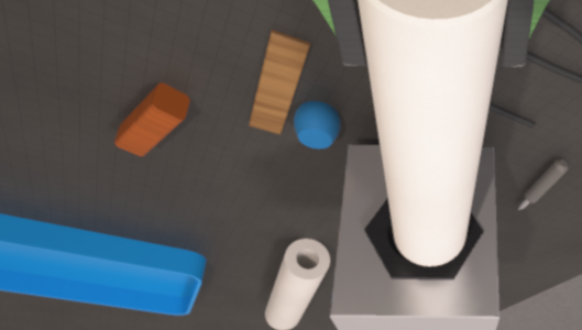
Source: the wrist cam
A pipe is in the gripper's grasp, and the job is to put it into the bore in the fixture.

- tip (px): (430, 232)
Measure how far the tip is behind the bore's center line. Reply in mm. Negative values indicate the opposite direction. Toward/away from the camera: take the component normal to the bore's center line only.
-7
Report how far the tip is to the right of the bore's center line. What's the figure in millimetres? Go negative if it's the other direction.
3
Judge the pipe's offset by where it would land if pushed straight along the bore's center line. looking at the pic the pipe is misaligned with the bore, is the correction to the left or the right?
to the left
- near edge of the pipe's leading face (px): (432, 265)
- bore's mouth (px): (424, 229)
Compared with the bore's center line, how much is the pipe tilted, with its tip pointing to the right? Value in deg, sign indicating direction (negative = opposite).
-1
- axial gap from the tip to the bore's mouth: 11 mm
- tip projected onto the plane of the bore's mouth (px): (430, 242)
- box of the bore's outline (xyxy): [386, 197, 460, 263]
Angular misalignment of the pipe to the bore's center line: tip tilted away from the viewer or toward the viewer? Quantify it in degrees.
4° away
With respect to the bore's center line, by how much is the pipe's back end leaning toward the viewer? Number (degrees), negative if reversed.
4
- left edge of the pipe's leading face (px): (393, 233)
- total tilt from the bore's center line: 4°
